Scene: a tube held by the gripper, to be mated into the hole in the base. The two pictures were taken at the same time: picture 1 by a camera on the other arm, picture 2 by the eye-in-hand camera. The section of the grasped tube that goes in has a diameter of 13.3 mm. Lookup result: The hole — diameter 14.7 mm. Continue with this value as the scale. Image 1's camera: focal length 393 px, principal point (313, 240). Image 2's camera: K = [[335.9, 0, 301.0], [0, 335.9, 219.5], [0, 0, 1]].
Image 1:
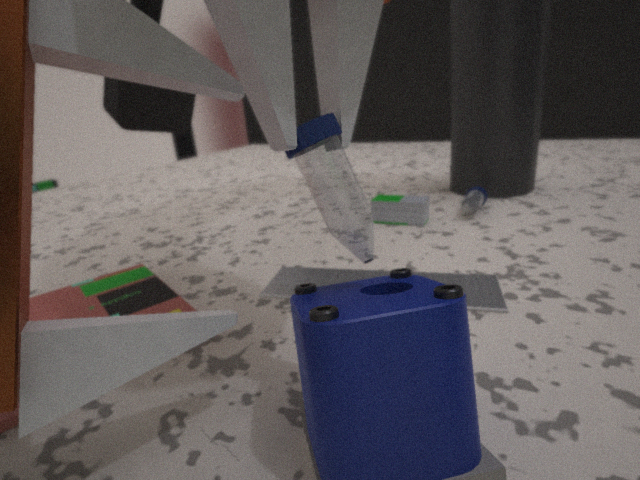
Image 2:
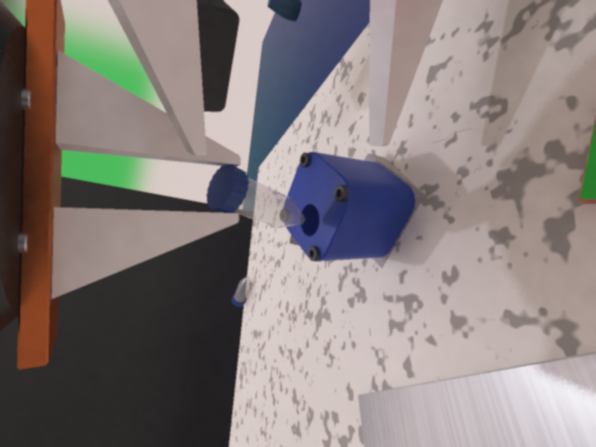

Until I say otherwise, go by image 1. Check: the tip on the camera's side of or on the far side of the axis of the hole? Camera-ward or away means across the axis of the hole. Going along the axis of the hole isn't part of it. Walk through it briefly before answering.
Image 1: tip at (368, 260), hole at (386, 288)
Image 2: tip at (302, 220), hole at (309, 220)
Let g be the gap along the axis, d the offset away from image 1's camera, and s the offset to the right in image 1
s ≈ -3.9 mm
In image 1 it looks 8.2 mm out along the axis: 0.97 g + 0.22 d = 8.2
In image 2 it looks 0.1 mm across the axis (down is positive): 0.77 d + 0.63 s = 0.1
Solving: g = 7.7 mm, d = 3.3 mm
Final answer: far side
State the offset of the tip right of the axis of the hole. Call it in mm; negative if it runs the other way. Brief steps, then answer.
Tip at (368, 260), hole at (386, 288)
Gap along the axis ≈ 7.7 mm
Pushed straight in, it lands at (372, 287)
Its miss has a component of 13.9 px left
Scale that way ≈ 3.55 px/mm
Offset = 13.9 / 3.55 = 3.9 mm
Final answer: -3.9
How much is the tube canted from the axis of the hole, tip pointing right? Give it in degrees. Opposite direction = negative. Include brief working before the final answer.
Tip at (368, 260)
30 mm back along its center line: (324, 165)
If it were straight, that would be at (356, 156)
The difference has a component of 32.4 px left
At about 3.58 px/mm, that's 32.4 / 3.58 = 9.1 mm
Its tail end leans asin(9.1 / 30) = 18° that way, so its tip points right
Final answer: 18
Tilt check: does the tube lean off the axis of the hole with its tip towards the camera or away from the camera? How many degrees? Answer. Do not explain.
6 degrees away
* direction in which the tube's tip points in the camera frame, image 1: [0.43, 0.89, 0.13]
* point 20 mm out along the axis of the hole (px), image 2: (270, 219)
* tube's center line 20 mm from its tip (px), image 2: (267, 205)
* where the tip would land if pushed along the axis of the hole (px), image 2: (316, 220)
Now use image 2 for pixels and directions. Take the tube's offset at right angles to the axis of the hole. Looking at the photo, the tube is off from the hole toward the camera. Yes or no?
Yes
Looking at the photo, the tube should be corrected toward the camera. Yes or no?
No
